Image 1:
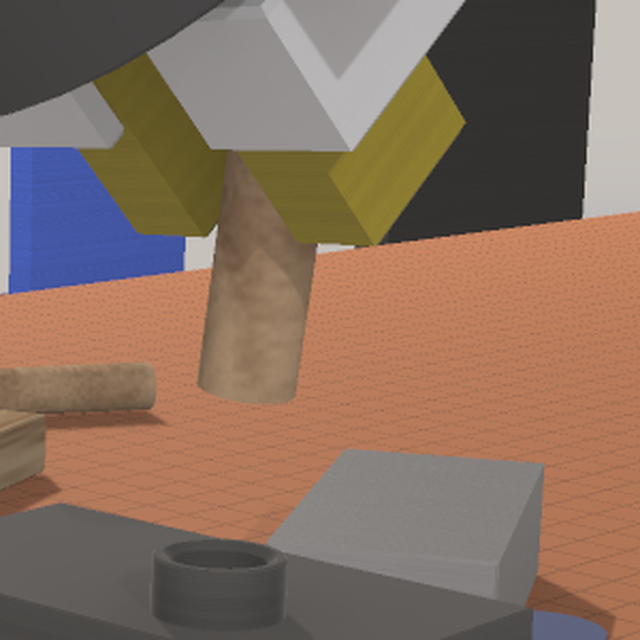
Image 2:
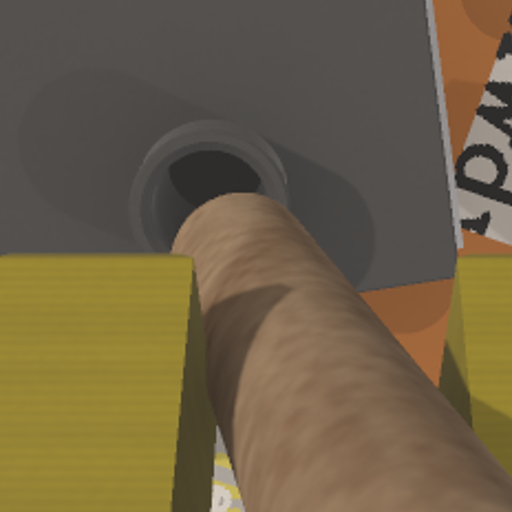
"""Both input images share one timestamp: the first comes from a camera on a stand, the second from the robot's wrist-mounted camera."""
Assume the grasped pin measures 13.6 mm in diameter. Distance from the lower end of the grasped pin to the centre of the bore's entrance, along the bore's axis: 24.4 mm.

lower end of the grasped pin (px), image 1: (246, 388)
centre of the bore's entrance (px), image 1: (219, 554)
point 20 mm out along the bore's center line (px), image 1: (224, 415)
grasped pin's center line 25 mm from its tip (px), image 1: (270, 212)
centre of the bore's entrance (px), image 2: (209, 210)
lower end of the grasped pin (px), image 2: (240, 261)
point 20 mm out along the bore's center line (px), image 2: (203, 253)
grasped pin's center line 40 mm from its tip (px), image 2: (333, 431)
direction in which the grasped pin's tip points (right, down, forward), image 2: [-0.22, -0.13, 0.97]
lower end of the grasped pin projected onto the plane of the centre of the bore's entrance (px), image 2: (241, 207)
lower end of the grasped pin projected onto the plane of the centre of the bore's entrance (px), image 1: (240, 559)

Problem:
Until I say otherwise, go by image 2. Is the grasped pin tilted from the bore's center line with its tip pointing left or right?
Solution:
left

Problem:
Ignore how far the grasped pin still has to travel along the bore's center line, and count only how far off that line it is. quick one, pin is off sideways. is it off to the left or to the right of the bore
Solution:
to the right

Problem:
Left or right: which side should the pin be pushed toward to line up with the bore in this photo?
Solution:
left

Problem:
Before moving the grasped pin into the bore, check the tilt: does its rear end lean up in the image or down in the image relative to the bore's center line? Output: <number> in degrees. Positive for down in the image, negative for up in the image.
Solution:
+1

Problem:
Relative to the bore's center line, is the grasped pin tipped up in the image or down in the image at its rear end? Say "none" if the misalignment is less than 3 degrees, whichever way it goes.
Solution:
none

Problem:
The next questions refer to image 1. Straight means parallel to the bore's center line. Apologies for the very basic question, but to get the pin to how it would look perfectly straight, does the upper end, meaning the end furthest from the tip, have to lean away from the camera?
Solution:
Yes

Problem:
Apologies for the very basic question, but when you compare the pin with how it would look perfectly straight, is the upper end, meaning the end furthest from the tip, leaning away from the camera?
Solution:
No
